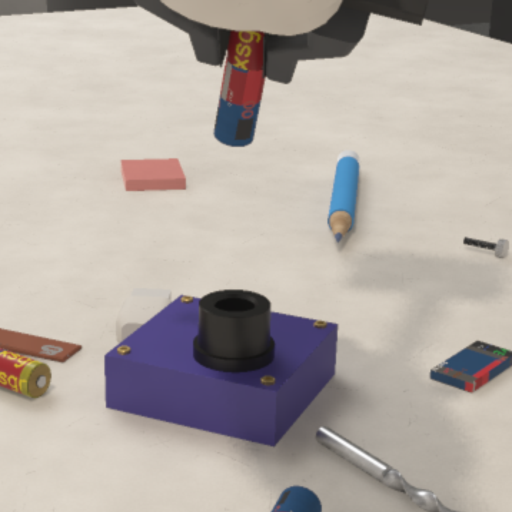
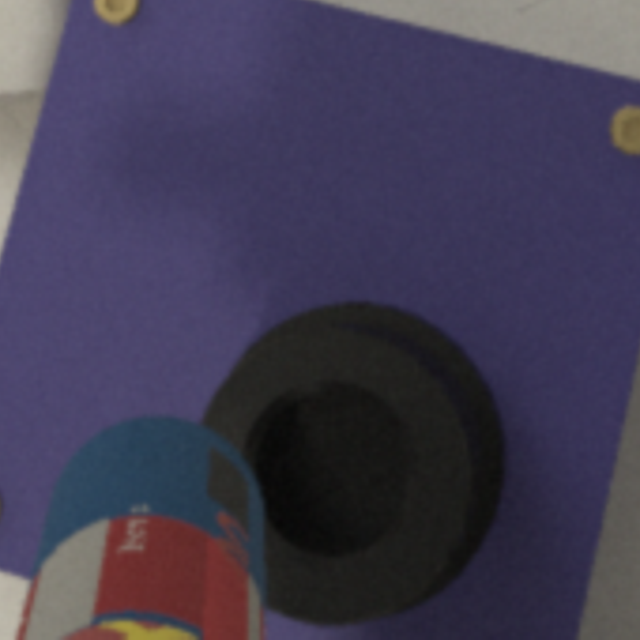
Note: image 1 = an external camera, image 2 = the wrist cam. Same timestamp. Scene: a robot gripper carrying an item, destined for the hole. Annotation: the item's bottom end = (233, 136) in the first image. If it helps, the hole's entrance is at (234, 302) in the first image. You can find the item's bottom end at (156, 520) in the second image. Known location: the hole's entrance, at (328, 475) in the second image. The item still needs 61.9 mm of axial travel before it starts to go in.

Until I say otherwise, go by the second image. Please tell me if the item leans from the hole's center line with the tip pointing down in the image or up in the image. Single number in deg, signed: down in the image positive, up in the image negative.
-15.3
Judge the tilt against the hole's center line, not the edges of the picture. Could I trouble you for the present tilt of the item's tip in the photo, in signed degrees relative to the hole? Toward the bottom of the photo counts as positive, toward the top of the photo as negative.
-15.3°
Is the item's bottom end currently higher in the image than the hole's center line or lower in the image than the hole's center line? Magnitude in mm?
higher, 3.1 mm
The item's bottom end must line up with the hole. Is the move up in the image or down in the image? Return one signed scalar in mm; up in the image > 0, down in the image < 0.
-3.1
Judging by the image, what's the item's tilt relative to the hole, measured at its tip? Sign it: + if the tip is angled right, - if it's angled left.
-10.4°
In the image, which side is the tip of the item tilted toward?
Left
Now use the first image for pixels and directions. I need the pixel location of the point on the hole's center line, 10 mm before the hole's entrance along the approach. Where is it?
(235, 277)
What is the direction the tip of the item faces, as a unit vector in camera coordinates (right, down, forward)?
[-0.13, 0.74, 0.66]
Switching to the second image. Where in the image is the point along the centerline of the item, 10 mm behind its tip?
(148, 585)
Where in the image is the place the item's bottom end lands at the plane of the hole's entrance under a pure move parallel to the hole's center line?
(305, 439)
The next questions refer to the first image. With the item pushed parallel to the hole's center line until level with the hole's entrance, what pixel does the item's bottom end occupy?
(230, 298)
